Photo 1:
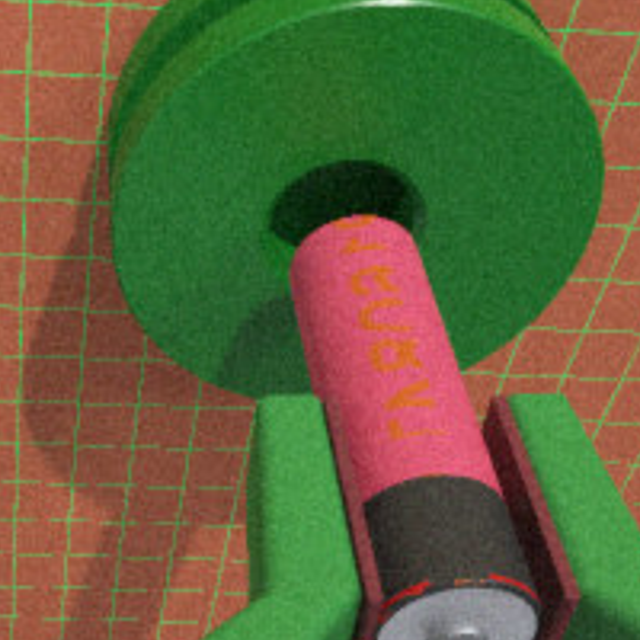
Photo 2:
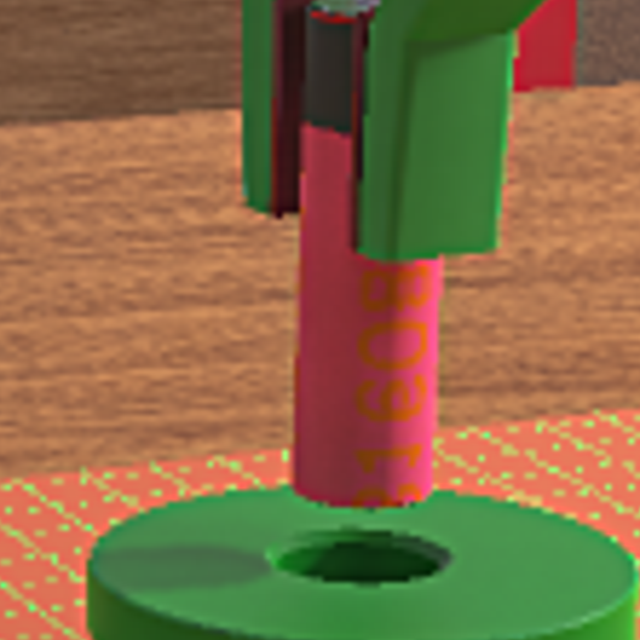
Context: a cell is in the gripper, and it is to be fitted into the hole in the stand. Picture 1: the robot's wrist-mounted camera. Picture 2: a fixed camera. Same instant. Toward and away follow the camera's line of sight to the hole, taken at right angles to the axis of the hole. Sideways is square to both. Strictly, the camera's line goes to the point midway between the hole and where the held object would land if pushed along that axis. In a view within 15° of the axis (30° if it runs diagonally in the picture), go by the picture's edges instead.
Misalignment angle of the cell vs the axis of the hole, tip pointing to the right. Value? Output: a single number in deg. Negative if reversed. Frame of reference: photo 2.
0
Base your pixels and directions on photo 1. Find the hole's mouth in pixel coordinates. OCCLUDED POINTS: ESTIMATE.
(342, 231)
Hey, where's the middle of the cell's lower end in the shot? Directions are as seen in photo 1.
(352, 267)
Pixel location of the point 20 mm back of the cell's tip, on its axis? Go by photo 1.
(386, 388)
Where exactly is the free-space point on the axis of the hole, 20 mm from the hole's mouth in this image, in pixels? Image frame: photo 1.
(374, 343)
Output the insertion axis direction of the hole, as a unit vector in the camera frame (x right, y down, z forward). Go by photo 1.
[-0.02, -0.69, 0.72]
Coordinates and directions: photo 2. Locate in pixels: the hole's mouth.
(358, 555)
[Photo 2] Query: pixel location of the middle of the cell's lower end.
(361, 491)
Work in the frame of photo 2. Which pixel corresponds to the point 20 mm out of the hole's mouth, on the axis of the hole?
(365, 367)
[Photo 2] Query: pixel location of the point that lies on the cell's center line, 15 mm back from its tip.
(366, 348)
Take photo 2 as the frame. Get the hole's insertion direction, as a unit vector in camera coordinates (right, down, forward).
[0.00, 0.93, 0.36]
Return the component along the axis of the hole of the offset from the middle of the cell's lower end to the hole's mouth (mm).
6.9 mm
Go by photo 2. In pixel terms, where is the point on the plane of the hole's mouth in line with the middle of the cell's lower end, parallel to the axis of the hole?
(358, 555)
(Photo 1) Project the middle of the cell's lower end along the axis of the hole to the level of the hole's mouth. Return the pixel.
(342, 231)
